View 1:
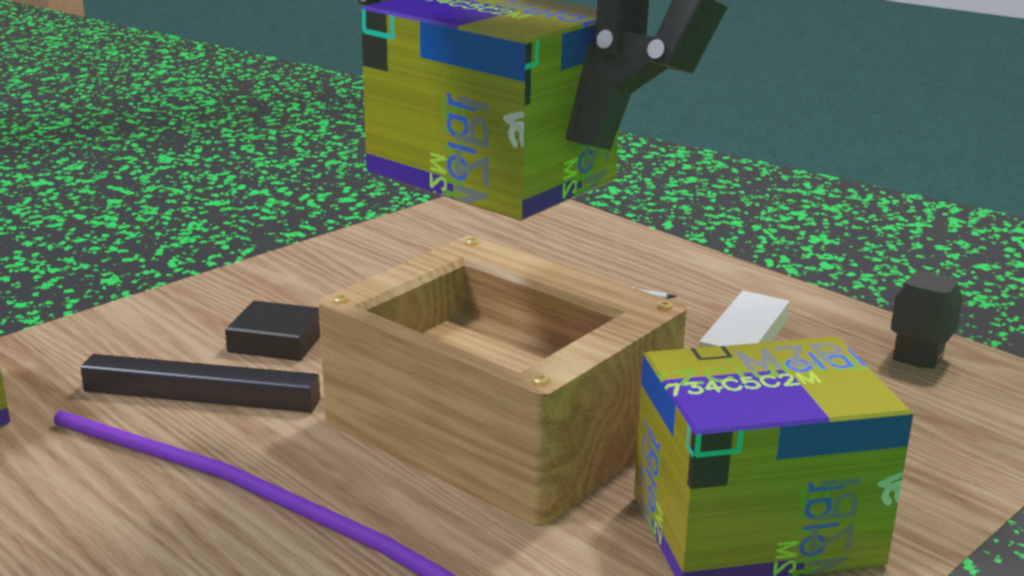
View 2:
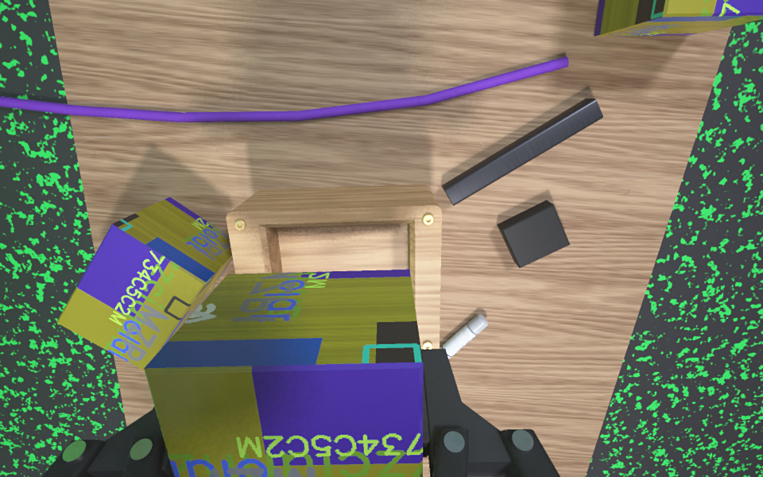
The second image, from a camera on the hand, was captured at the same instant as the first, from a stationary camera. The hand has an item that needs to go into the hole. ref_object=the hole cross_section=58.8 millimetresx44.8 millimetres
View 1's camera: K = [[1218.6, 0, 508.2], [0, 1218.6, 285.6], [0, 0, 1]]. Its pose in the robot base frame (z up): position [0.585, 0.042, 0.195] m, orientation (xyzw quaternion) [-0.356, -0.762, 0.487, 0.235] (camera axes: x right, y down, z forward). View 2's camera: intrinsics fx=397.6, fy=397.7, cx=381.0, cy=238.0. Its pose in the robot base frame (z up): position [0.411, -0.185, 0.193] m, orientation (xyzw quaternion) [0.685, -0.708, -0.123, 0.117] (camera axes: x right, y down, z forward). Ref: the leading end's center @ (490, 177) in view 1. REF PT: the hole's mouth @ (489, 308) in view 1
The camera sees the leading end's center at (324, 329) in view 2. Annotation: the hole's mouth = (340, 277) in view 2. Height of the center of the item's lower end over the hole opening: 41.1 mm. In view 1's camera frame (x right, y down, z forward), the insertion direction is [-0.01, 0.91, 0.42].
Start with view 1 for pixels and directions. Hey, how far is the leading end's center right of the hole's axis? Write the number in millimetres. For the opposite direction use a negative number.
0.2
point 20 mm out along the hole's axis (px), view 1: (489, 245)
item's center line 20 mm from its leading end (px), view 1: (491, 107)
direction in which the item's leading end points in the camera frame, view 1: [-0.02, 0.91, 0.42]
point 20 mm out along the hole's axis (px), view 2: (335, 300)
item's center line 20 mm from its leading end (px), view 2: (313, 369)
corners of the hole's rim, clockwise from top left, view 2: (264, 229), (410, 224), (410, 322), (277, 325)
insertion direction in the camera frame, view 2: [0.00, -0.33, 0.94]
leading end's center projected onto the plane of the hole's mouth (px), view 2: (337, 275)
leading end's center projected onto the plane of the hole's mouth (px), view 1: (489, 311)
